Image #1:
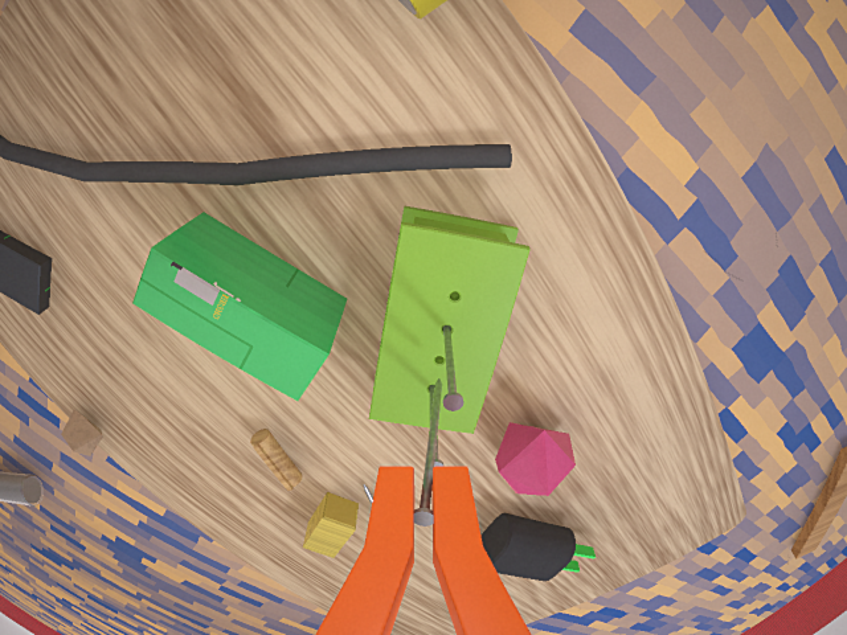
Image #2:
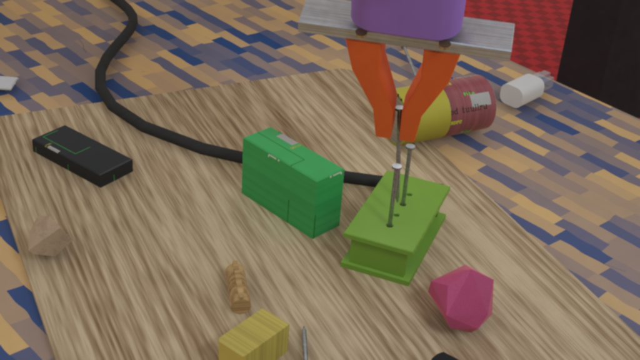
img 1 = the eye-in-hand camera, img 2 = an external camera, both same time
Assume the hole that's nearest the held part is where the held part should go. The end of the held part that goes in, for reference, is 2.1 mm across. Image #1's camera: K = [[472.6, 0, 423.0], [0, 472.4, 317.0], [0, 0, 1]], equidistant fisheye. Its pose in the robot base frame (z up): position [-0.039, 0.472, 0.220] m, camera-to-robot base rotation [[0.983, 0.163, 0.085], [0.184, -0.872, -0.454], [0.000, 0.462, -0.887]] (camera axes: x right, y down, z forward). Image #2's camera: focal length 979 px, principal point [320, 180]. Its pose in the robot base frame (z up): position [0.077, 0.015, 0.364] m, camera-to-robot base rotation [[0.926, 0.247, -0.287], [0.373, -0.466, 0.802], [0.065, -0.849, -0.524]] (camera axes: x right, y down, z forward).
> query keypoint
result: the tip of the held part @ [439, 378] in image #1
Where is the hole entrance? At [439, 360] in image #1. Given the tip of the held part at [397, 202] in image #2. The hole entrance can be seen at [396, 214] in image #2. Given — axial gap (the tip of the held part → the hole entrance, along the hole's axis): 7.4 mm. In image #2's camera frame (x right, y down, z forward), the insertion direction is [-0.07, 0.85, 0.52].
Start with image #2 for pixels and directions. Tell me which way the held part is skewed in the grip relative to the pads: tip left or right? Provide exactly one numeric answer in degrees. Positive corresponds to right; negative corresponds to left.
5
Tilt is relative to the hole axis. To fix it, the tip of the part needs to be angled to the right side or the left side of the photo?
It needs to be angled to the left side.
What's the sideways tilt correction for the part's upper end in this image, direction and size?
Right, 5°
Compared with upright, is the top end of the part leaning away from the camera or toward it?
away
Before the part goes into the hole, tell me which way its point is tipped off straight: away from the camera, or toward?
Toward
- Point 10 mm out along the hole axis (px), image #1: [440, 380]
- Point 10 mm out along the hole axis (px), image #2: [398, 197]
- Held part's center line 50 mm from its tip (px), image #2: [399, 107]
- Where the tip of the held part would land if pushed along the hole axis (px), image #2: [395, 215]
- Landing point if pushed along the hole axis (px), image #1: [438, 363]
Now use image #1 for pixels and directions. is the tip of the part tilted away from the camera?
yes
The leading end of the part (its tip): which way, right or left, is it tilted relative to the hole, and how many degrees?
Right, 5°
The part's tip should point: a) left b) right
a
